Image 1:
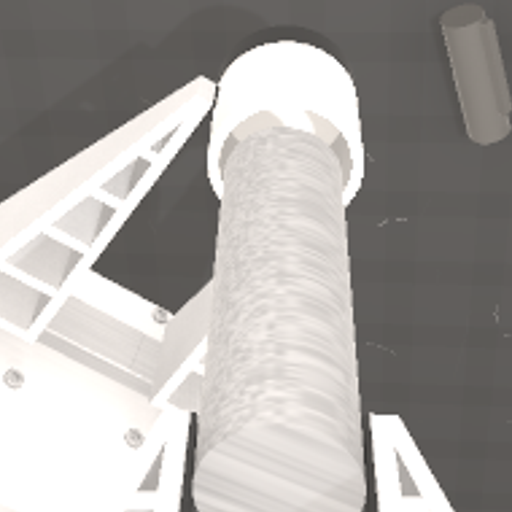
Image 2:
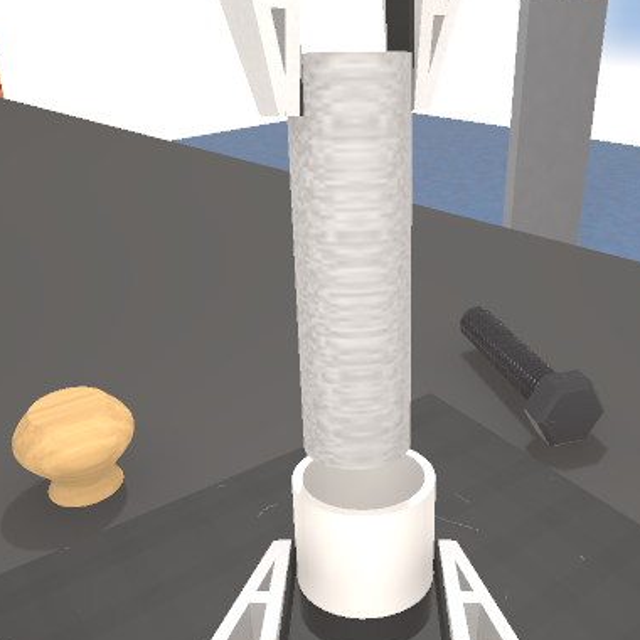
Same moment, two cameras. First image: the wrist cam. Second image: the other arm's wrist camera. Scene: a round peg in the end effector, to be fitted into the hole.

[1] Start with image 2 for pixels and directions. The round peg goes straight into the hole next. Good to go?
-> Yes. It's lined up and straight, so push it straight in.
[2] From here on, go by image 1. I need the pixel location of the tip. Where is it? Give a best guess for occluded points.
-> (282, 178)
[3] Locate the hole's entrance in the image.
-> (285, 165)
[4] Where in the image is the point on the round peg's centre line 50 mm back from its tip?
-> (280, 340)
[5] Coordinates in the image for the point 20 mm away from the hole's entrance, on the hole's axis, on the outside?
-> (285, 219)
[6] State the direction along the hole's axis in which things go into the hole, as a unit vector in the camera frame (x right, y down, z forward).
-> [0.02, -0.45, 0.89]
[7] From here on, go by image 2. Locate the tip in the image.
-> (357, 442)
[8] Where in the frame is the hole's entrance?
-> (363, 475)
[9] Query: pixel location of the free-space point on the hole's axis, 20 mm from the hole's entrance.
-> (362, 394)
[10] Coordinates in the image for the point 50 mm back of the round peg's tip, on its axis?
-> (352, 222)
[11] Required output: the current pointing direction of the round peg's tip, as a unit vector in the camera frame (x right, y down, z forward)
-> [0.02, 0.94, 0.33]
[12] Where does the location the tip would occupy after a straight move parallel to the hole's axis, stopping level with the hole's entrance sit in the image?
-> (357, 472)
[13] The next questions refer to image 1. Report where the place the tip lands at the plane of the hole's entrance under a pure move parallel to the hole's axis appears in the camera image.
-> (283, 158)
